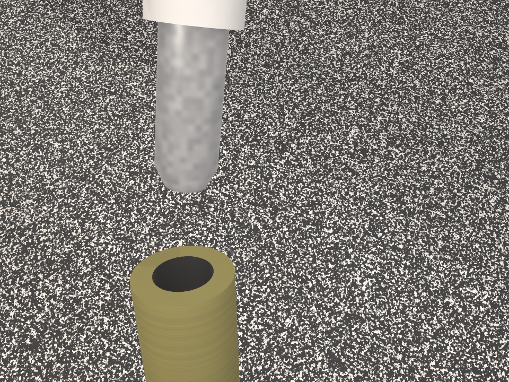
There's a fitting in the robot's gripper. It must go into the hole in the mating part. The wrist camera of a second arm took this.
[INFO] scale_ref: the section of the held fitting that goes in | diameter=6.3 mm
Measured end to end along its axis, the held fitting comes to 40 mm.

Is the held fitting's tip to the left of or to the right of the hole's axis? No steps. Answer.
Right
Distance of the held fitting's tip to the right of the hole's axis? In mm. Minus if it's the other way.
+1.1
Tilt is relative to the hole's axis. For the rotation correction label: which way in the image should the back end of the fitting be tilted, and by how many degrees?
Left, 8°
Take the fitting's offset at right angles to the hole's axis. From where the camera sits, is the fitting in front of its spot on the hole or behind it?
in front
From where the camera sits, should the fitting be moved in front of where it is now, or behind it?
behind
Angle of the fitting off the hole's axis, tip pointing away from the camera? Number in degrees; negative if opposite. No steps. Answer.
-1
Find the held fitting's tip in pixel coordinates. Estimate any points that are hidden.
(185,184)
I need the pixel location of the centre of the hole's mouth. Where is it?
(183,273)
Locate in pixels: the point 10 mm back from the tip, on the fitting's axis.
(190,85)
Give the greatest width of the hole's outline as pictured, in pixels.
62 px
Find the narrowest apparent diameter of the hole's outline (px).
35 px
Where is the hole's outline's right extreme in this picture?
(213,269)
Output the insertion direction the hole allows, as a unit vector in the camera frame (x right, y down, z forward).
[0.02, 0.91, 0.42]
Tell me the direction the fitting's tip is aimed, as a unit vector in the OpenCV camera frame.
[-0.11, 0.92, 0.37]
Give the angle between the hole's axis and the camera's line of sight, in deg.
56°
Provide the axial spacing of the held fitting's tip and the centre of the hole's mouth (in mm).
12.1 mm
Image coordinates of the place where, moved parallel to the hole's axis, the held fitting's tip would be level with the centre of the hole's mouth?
(194,283)
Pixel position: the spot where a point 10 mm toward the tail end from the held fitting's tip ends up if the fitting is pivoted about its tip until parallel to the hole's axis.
(176,85)
